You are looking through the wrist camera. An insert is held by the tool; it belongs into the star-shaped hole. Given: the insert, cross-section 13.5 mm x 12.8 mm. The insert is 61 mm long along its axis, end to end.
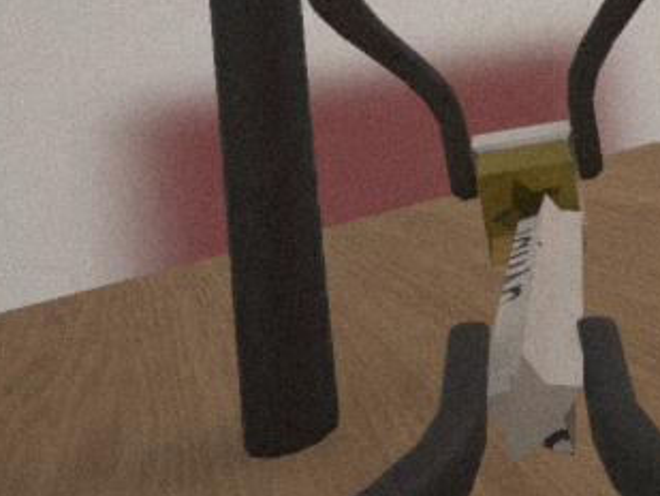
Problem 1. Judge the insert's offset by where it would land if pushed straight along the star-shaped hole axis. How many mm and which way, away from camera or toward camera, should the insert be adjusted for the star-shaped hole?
1.6 mm toward the camera.
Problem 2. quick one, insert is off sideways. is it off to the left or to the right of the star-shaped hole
to the right
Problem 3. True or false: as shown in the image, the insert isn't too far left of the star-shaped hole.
True
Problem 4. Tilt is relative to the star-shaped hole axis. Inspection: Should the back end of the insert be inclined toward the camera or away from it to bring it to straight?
The back end should be inclined 5° away from the camera.
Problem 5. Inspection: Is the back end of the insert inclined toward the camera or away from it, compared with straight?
The back end is inclined 5° toward the camera.
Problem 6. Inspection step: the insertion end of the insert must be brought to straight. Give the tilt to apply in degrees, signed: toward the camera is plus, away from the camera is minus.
5°
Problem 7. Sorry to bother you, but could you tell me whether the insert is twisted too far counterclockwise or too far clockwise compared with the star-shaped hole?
Clockwise
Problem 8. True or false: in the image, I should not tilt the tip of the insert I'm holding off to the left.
False
